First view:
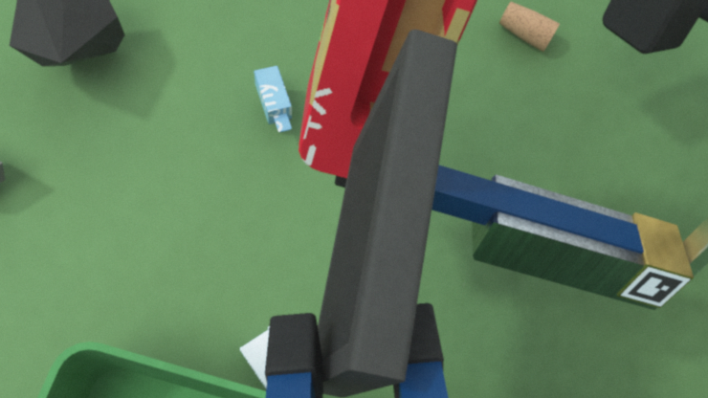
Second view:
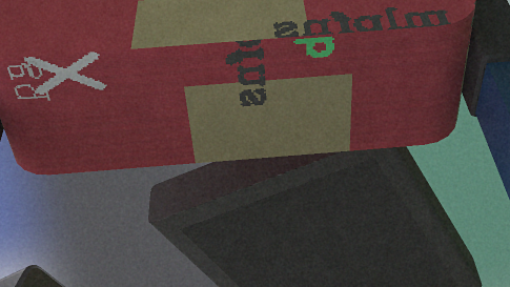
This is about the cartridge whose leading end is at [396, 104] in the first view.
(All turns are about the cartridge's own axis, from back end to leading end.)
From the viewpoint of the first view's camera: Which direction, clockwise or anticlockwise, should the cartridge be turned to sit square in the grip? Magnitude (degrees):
15 degrees anticlockwise
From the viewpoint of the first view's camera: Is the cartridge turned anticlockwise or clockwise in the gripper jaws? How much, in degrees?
15 degrees clockwise
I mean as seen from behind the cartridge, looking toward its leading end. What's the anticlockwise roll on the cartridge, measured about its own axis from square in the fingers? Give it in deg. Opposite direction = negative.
-15
